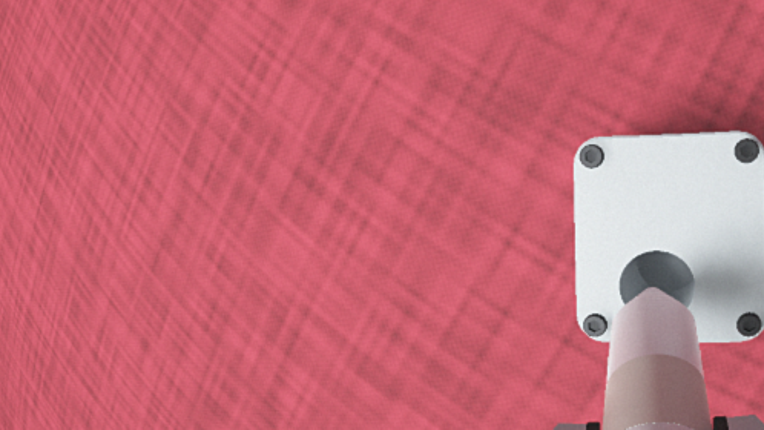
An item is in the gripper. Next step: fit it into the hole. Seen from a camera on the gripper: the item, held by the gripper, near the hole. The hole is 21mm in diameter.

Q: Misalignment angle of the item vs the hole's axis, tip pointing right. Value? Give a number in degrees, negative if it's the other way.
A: -7.2
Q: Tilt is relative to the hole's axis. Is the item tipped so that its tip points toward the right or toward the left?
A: Its tip points toward the left.
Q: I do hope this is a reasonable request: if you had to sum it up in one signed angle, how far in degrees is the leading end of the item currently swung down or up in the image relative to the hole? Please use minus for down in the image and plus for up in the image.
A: +15.4°
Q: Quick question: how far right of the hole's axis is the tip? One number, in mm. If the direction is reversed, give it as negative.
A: -0.2
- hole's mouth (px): [656, 286]
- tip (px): [652, 295]
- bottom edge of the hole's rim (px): [656, 322]
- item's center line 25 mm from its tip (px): [654, 347]
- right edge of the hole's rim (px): [695, 287]
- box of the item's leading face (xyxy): [642, 287, 661, 303]
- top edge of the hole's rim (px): [657, 250]
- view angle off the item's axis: 29.3 deg
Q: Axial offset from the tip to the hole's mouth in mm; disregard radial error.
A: Unclear when looking along the axis: about 0 to 19 mm. A look from the side would help.
